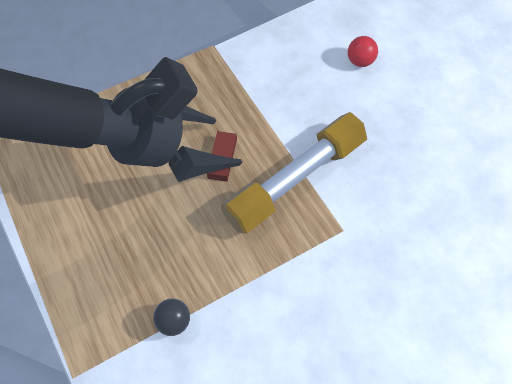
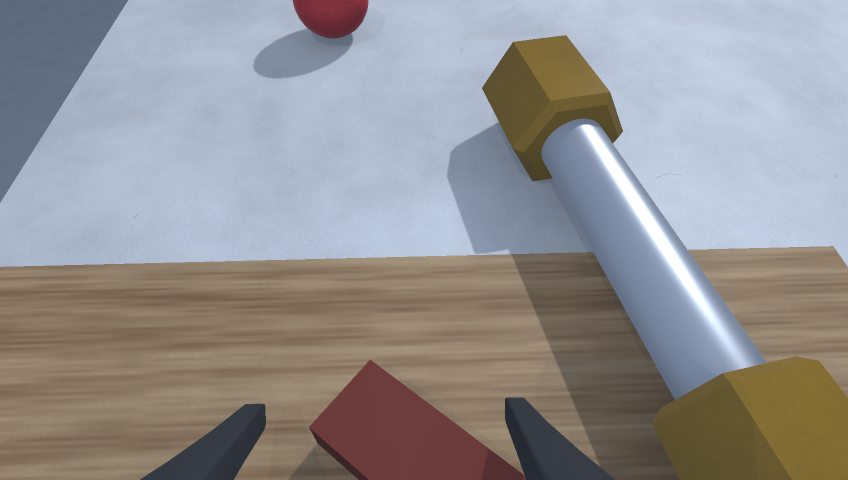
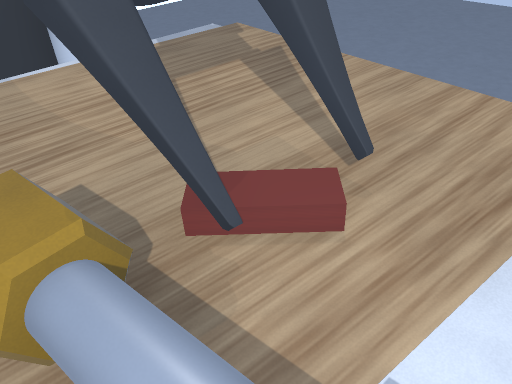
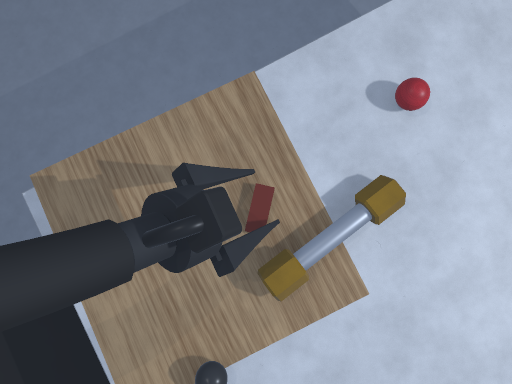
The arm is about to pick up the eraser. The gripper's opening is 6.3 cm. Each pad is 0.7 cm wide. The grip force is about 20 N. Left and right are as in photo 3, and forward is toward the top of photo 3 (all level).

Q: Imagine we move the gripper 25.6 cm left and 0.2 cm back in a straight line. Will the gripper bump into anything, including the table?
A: Yes.
